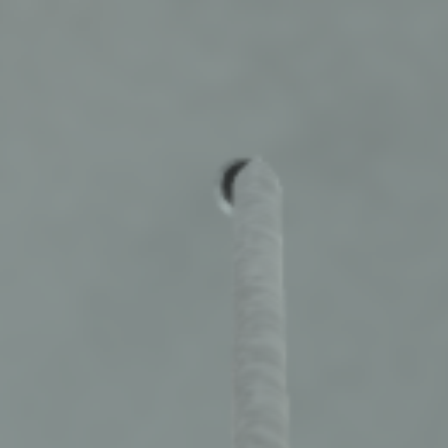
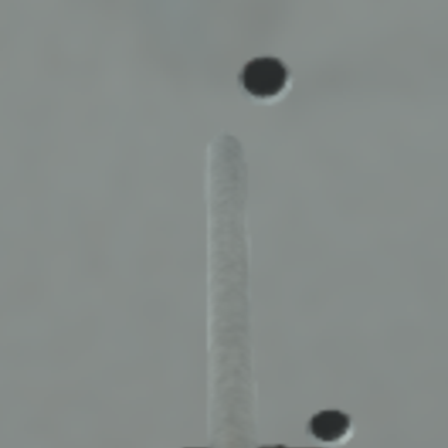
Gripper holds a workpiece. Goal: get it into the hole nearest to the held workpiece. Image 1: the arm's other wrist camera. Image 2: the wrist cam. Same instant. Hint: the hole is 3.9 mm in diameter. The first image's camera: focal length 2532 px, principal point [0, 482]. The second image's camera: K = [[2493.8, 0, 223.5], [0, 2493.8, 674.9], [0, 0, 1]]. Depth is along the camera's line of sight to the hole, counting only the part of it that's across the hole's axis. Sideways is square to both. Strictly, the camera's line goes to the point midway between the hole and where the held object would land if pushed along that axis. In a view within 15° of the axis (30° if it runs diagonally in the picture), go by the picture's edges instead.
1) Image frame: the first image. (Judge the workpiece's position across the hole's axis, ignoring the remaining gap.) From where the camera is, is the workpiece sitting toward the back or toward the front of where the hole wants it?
front

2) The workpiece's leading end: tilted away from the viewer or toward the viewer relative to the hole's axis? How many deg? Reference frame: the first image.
toward, 1 deg

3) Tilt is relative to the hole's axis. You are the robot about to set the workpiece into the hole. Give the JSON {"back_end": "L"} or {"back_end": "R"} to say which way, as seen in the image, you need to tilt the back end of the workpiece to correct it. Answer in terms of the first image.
{"back_end": "L"}
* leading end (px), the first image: [256, 159]
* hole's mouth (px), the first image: [245, 189]
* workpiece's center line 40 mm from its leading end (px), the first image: [259, 423]
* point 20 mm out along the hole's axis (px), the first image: [198, 278]
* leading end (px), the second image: [224, 132]
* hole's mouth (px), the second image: [265, 81]
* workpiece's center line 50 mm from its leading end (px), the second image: [232, 391]
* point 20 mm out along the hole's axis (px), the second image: [283, 206]
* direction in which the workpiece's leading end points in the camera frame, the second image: [-0.01, -0.55, 0.84]
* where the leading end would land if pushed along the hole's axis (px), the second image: [220, 101]
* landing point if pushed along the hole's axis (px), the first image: [267, 138]
